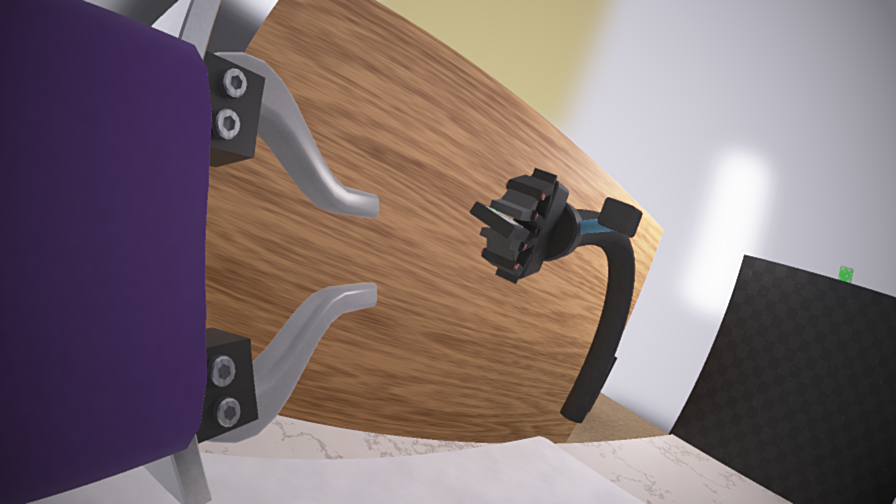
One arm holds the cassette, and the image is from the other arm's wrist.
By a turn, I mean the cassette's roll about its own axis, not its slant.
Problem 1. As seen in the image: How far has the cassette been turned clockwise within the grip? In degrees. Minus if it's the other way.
11.8
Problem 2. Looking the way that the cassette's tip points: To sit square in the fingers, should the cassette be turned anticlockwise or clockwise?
Clockwise
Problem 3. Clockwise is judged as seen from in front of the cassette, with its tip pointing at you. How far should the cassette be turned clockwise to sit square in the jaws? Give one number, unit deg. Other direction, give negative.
-11.8
